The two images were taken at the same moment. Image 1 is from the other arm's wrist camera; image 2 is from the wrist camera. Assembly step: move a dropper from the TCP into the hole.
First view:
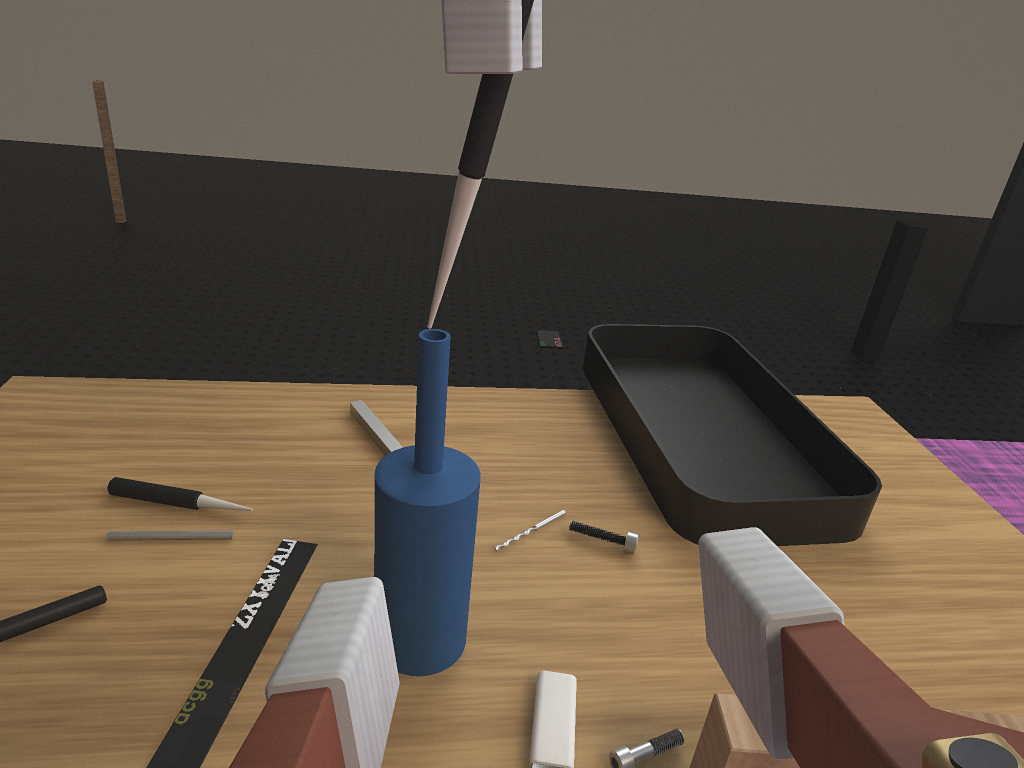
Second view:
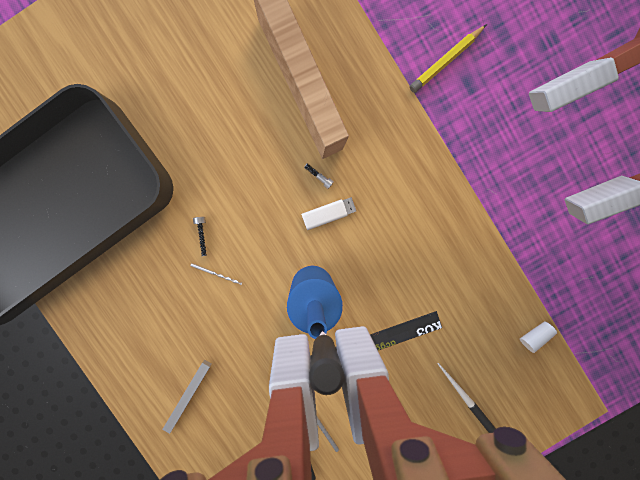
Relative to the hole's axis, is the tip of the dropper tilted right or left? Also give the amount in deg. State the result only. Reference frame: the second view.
Right, 1°
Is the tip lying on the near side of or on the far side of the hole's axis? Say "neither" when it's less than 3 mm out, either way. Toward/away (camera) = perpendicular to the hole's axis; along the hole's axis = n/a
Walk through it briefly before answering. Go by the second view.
The second view: tip at (322, 332), hole at (317, 329)
The first view: tip at (429, 327), hole at (434, 335)
Let g be the gap along the axis, d the offset away from the second view's camera, and s the offset to the right in the second view
s ≈ 2.6 mm
In the second view it looks 2.0 mm out along the axis: 0.28 g + 0.96 d - 0.02 s = 2.0
In the first view it looks 2.6 mm out along the axis: 0.91 g + 0.16 d - 0.38 s = 2.6
Solving: g = 3.8 mm, d = 1.0 mm
Answer: neither
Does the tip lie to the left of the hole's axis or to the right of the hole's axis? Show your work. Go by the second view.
Tip at (322, 332), hole at (317, 329)
Gap along the axis ≈ 3.7 mm
Pushed straight in, it lands at (322, 330)
Its miss has a component of 4.7 px right
Scale that way ≈ 1.81 px/mm
Offset = 4.7 / 1.81 = 2.6 mm
Answer: Right
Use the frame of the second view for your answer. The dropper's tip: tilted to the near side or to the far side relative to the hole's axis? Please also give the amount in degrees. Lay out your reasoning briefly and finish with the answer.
If it were straight, the dropper would be seen about 17° from end-on
It's seen about 5° from end-on
Its rear end leans 17 - 5 = 12° to the near side, so its tip points to the far side
Answer: Far side, 12°
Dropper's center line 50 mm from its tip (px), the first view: (467, 185)
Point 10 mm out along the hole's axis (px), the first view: (435, 308)
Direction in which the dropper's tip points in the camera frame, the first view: [-0.29, 0.82, 0.50]
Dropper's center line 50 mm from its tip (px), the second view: (323, 344)
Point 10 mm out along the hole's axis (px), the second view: (318, 335)
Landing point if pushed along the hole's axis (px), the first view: (428, 337)
